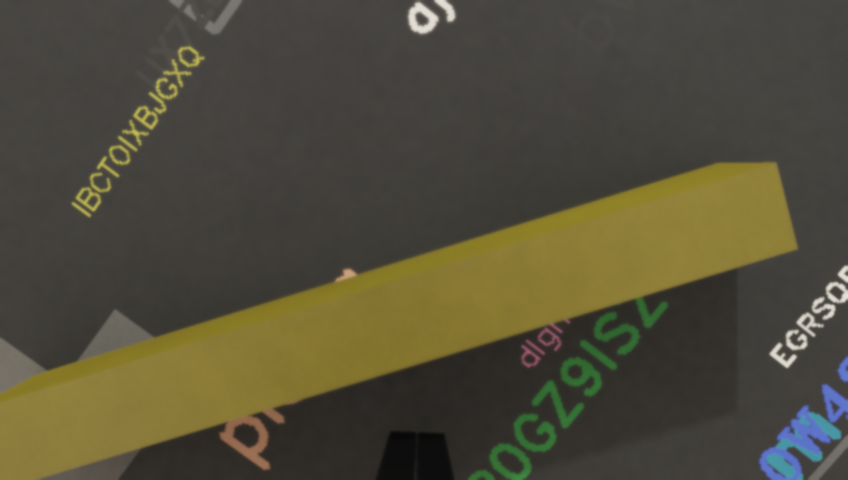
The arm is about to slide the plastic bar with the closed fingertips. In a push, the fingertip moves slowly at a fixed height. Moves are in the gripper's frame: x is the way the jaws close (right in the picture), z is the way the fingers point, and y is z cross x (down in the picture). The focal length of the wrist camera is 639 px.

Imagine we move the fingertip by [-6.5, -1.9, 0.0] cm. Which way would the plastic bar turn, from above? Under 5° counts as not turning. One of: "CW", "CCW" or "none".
CW
